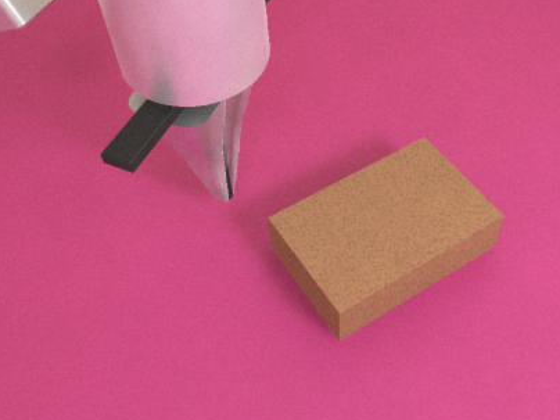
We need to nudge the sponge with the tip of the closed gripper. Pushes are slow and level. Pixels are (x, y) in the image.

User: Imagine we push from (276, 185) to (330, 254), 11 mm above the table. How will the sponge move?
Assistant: It slides, and turns counterclockwise by about 25° (seen from above).

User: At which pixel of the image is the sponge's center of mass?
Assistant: (384, 232)

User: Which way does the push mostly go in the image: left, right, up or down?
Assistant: down
